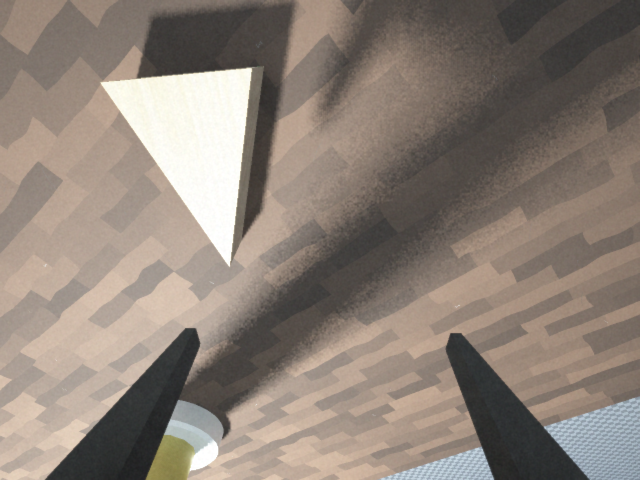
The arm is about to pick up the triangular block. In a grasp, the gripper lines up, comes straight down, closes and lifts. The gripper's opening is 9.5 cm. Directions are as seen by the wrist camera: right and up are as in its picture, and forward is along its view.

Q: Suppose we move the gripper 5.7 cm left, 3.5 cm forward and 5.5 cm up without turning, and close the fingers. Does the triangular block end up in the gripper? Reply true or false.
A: true

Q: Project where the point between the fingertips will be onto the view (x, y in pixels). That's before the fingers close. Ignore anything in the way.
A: (206, 204)
